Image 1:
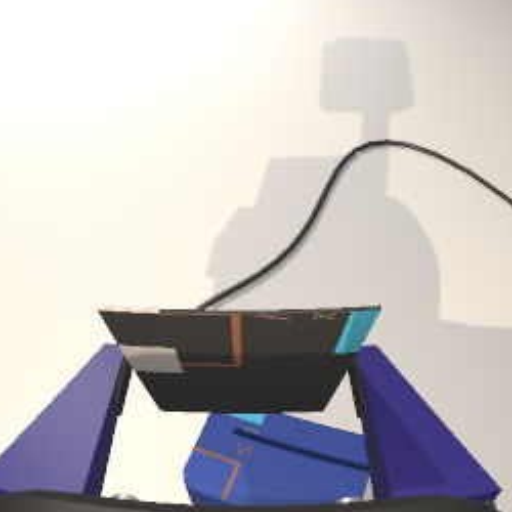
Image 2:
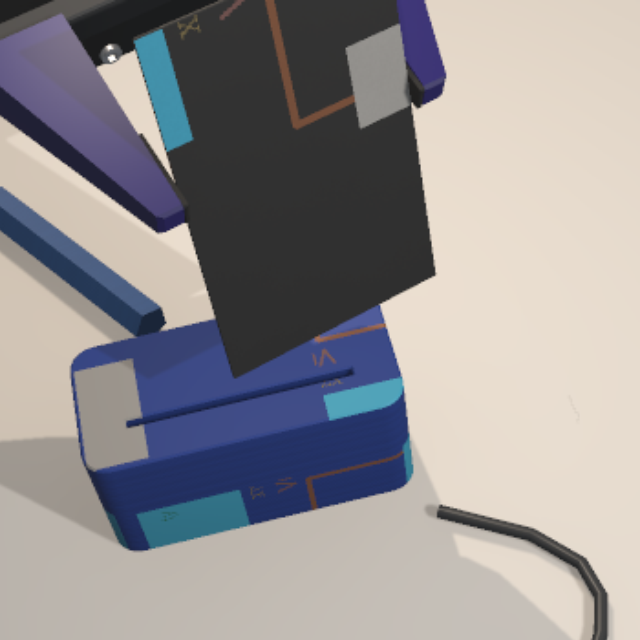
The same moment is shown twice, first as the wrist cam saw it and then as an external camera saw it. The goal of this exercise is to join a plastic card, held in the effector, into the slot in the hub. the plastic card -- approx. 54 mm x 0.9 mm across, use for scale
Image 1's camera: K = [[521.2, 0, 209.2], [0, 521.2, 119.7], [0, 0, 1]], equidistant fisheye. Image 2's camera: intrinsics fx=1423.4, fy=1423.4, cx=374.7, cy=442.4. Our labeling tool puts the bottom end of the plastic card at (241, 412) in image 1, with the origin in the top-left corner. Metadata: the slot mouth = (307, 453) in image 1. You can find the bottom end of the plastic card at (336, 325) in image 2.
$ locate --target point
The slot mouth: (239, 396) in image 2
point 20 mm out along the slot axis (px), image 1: (315, 436)
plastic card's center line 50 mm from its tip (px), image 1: (240, 369)
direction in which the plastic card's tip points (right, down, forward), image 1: [0.06, 0.70, 0.71]
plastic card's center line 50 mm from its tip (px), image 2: (297, 144)
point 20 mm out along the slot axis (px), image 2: (225, 343)
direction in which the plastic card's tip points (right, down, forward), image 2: [0.14, 0.68, 0.72]
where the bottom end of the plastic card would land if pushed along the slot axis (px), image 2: (345, 375)
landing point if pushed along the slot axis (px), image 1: (240, 429)
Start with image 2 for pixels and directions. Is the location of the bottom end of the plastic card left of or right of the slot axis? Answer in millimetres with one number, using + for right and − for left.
26
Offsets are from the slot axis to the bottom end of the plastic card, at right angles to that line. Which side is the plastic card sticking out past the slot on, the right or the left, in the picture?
right
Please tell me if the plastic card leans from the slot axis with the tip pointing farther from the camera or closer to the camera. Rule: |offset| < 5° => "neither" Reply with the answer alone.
closer
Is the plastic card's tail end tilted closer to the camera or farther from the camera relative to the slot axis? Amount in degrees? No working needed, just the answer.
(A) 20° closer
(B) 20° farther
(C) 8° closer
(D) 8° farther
D
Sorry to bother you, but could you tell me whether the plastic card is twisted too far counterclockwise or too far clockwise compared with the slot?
Counterclockwise
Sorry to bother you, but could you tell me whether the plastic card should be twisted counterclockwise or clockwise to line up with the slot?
Clockwise
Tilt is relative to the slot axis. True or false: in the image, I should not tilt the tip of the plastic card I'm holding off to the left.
False
